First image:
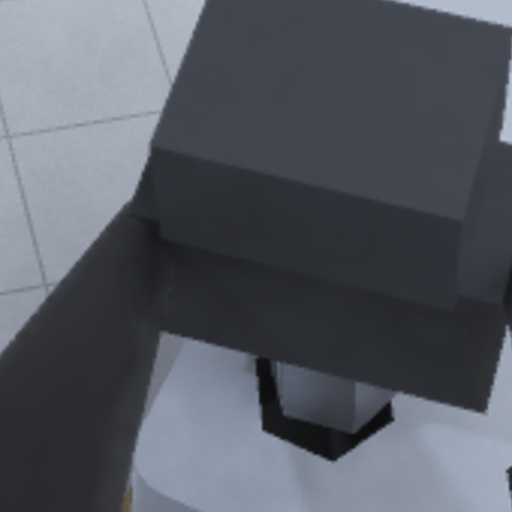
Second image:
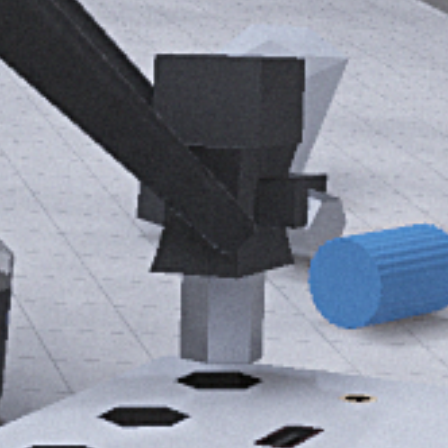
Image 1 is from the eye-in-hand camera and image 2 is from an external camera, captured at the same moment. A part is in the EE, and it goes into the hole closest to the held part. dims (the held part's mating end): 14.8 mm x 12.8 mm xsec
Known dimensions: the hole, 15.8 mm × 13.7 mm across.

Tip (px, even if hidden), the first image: (335, 370)
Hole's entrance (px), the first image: (324, 389)
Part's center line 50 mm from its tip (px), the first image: (335, 103)
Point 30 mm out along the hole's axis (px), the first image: (355, 257)
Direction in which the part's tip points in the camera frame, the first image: [0.00, 0.61, 0.79]
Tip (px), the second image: (220, 359)
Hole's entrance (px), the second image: (218, 380)
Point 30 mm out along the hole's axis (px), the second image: (219, 210)
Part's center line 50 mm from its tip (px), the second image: (230, 71)
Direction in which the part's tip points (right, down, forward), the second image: [-0.03, 1.00, 0.02]
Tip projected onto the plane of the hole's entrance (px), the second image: (220, 381)
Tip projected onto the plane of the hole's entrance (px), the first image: (332, 386)
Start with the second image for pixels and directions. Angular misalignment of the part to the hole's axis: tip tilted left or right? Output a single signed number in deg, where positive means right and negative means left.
-2
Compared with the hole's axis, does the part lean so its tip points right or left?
Left
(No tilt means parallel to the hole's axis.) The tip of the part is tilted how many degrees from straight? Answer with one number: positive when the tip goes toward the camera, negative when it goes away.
+6°
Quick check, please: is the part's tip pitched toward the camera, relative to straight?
Yes
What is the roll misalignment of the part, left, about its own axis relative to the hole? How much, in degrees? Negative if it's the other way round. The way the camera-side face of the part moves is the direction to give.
-7
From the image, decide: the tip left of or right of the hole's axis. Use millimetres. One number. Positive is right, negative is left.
0.3
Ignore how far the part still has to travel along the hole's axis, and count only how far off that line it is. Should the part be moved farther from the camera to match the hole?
Yes
